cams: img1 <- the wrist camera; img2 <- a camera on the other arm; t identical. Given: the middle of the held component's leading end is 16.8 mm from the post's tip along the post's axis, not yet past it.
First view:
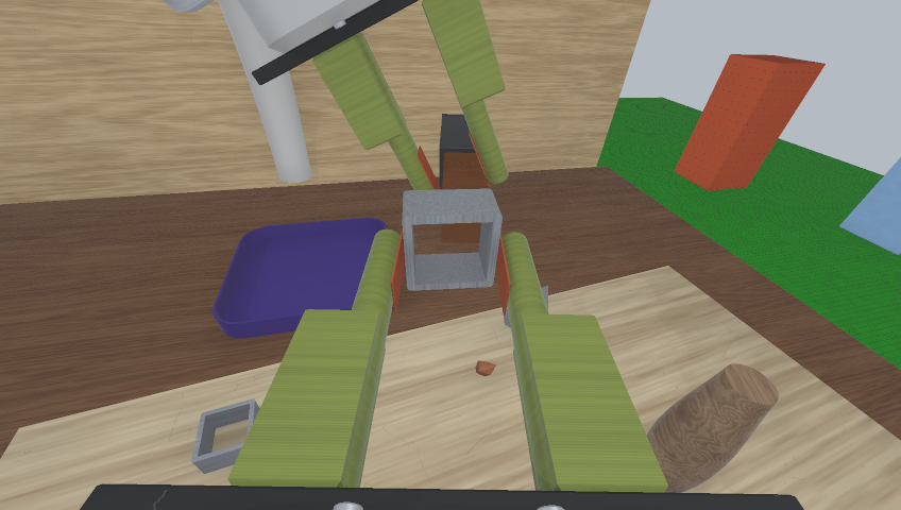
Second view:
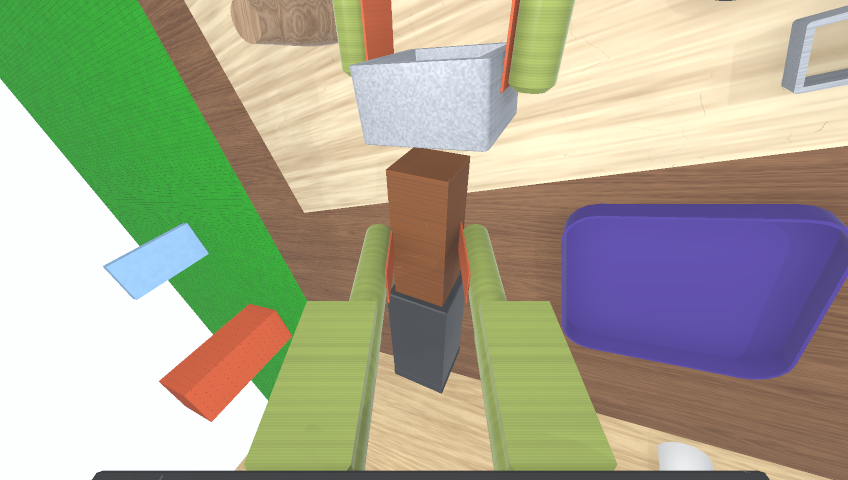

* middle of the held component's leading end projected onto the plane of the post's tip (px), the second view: (443, 176)
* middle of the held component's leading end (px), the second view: (444, 127)
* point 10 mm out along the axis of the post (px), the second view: (429, 136)

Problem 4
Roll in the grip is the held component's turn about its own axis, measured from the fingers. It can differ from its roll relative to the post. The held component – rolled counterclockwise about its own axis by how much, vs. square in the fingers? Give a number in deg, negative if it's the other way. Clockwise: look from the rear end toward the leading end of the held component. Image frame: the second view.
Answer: 0
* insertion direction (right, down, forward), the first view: [0.01, -0.62, 0.78]
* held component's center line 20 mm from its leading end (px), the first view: (451, 254)

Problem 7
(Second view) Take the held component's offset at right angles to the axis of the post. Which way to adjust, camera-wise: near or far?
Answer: Far.
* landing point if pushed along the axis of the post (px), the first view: (447, 207)
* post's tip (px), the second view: (429, 162)
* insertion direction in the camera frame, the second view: [0.00, 0.79, 0.61]

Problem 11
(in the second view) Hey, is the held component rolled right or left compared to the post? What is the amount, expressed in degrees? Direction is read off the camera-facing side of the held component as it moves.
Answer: 0°

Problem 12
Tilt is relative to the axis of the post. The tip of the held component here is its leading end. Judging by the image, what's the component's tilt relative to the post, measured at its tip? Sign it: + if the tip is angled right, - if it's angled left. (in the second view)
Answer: 5°

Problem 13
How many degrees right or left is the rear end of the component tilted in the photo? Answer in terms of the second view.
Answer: 5° left.
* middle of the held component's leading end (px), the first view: (447, 226)

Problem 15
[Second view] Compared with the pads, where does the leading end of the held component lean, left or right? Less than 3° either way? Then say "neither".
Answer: right

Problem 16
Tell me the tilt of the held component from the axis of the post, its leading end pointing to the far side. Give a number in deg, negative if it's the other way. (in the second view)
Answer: -2

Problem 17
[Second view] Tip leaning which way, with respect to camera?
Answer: Toward the camera.
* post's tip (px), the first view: (465, 223)
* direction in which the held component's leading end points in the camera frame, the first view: [-0.09, -0.62, 0.78]
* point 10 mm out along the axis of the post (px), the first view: (465, 235)
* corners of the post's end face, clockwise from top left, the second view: (385, 169), (414, 146), (470, 155), (448, 182)
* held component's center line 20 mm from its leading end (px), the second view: (441, 55)
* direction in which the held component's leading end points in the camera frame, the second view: [0.09, 0.82, 0.57]

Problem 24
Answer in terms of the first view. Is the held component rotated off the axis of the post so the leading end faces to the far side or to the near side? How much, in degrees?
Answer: near side, 1°
